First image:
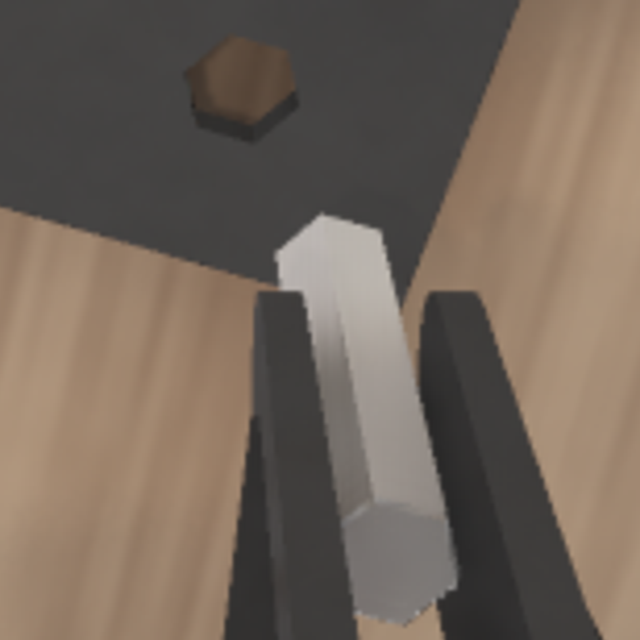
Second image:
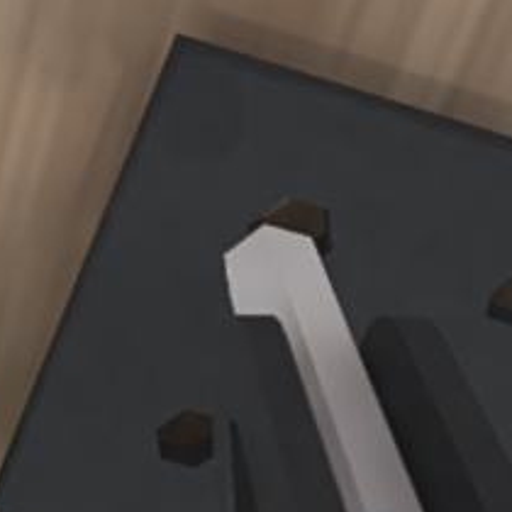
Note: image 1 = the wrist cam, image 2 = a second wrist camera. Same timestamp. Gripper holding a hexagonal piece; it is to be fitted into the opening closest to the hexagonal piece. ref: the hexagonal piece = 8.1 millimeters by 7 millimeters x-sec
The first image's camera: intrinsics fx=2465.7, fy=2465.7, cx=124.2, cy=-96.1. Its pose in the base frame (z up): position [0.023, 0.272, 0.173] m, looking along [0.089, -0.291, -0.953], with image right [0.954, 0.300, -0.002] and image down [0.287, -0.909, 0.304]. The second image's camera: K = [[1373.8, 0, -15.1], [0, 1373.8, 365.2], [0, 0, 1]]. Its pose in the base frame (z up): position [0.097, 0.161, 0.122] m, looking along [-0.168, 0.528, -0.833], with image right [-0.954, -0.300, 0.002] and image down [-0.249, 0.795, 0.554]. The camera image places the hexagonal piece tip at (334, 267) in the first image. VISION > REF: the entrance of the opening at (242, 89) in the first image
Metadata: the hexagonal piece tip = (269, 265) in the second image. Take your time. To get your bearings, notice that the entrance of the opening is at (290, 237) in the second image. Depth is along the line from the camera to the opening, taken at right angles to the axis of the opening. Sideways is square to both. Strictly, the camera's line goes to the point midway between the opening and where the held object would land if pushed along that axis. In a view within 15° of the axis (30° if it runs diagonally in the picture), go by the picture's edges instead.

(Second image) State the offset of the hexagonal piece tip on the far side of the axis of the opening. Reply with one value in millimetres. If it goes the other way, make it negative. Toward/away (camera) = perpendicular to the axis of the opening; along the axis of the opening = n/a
-7.8
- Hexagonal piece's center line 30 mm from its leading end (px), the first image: (378, 506)
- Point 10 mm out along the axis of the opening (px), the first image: (248, 144)
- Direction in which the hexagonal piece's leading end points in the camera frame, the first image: [0.00, -0.30, 0.96]
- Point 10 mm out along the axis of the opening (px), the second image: (311, 291)
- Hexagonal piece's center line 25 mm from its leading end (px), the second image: (334, 453)
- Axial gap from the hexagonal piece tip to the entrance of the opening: 16.2 mm
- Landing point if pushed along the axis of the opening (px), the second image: (238, 178)
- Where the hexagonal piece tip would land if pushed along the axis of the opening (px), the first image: (316, 168)
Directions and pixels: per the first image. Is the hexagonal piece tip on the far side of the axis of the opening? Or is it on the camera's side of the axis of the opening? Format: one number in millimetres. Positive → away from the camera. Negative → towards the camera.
6.9
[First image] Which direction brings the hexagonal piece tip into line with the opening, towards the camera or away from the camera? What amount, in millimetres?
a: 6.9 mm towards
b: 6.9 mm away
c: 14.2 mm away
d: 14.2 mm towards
a
